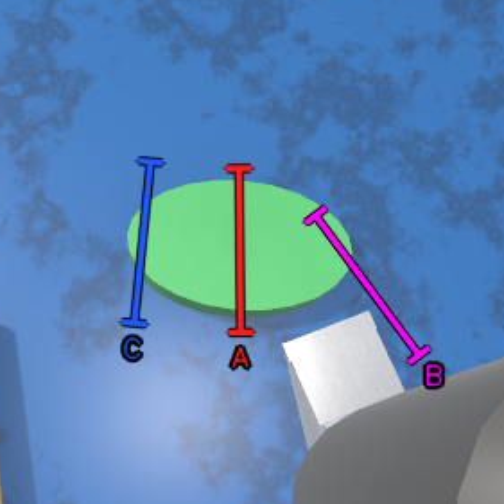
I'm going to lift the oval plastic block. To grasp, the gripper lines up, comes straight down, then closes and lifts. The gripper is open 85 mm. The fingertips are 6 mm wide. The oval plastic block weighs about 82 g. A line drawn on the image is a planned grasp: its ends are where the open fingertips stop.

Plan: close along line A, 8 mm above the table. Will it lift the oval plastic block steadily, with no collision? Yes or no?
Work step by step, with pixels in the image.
Open fingertips: (240, 332) and (239, 168)
Way in: clear.
The fingers overlap it by 9 mm from their tips.
Width at the pads: 64 mm
Once gripped, the pads press on it head-on.
Weight: about 82 g
Center of mass: (237, 249), 2 mm horizontally from the middle of where it's gripped
The pads can hold that.
Answer: Yes
